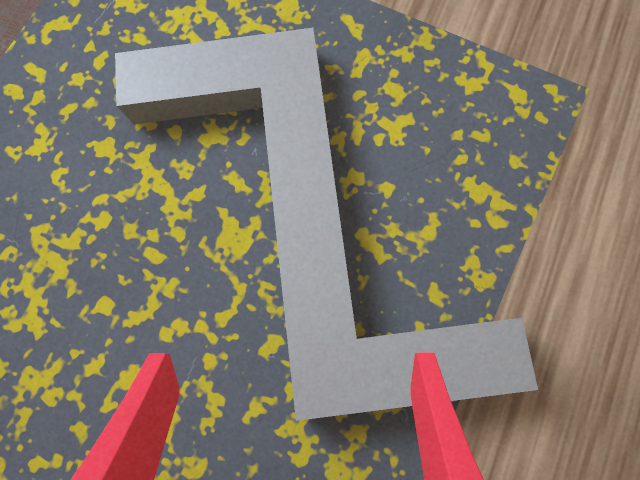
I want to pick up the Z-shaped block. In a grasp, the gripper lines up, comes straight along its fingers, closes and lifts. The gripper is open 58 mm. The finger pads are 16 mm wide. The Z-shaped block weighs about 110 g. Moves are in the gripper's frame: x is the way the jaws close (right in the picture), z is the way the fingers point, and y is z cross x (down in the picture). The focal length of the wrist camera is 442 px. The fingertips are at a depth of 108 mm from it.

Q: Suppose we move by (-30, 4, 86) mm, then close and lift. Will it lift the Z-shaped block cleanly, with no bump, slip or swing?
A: No

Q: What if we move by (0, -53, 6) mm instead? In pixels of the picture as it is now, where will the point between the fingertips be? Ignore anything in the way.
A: (279, 157)

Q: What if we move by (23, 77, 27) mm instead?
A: (368, 451)
